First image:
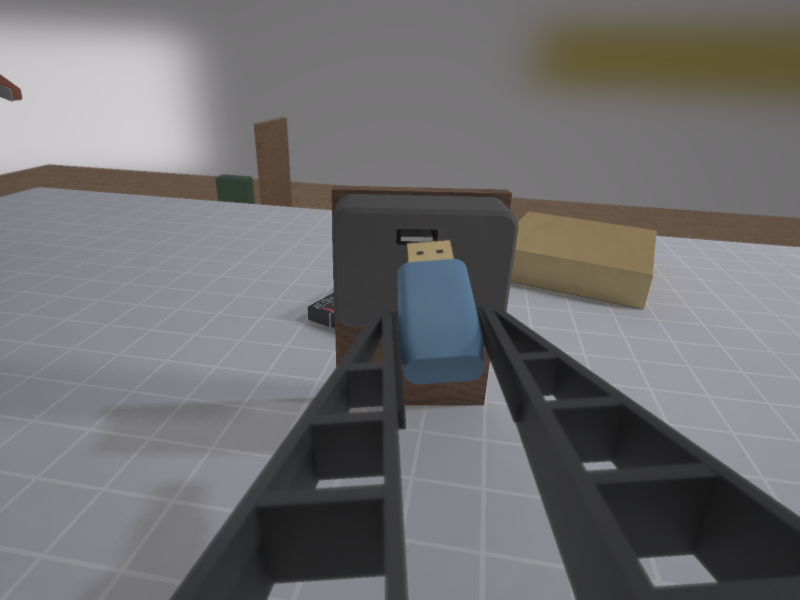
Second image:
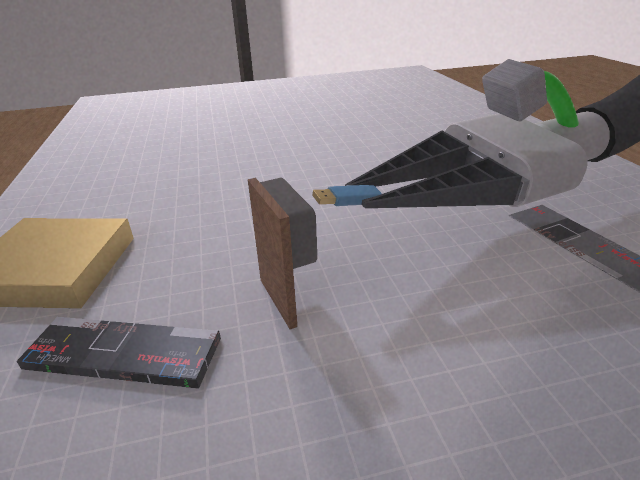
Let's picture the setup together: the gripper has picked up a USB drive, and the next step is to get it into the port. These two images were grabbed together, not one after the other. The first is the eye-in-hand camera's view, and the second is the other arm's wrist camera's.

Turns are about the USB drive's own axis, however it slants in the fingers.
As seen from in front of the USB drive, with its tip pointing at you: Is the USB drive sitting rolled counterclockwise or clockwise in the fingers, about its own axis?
clockwise
